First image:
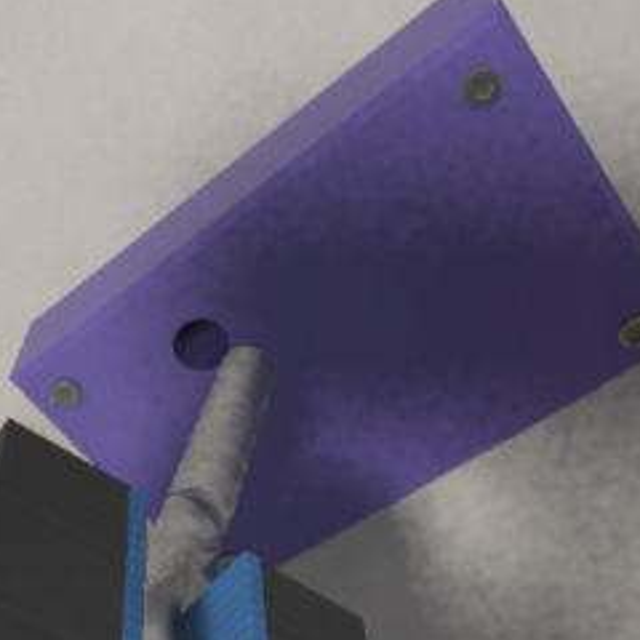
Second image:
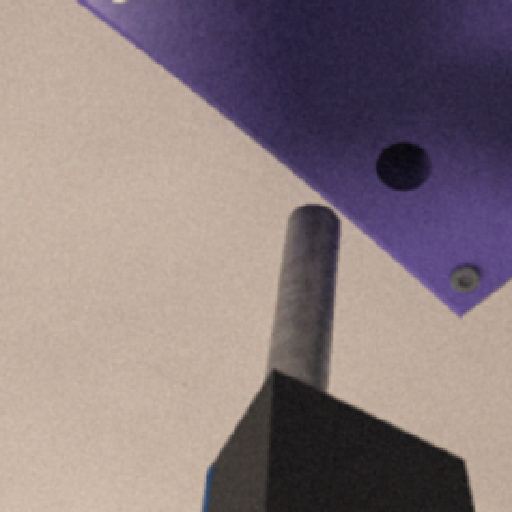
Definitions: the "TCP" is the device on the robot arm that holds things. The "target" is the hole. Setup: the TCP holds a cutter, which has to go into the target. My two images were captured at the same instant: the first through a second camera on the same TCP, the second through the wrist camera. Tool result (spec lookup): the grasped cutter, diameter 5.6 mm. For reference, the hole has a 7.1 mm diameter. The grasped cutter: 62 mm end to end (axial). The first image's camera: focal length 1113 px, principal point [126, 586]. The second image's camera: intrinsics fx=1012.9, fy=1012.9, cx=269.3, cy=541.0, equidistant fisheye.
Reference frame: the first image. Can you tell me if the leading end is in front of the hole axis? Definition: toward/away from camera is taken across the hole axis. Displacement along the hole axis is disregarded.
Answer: Yes
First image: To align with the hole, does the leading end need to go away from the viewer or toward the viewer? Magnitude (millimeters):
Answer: Away, 10.4 mm
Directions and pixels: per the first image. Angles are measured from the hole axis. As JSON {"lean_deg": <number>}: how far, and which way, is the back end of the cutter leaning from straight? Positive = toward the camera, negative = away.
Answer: {"lean_deg": 3}
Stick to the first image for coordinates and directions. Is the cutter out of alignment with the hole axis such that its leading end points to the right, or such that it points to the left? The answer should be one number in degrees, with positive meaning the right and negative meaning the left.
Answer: +7
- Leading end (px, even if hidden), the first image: [248, 370]
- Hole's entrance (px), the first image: [201, 345]
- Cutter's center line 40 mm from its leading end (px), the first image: [162, 609]
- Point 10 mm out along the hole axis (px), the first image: [195, 386]
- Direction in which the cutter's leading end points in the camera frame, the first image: [0.24, -0.58, 0.78]
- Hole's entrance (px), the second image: [403, 166]
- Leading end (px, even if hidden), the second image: [314, 222]
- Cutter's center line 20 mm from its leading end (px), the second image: [299, 353]
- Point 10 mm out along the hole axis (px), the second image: [408, 203]
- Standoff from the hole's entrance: 24.1 mm
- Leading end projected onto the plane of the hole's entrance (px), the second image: [319, 130]
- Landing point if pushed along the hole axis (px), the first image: [254, 269]
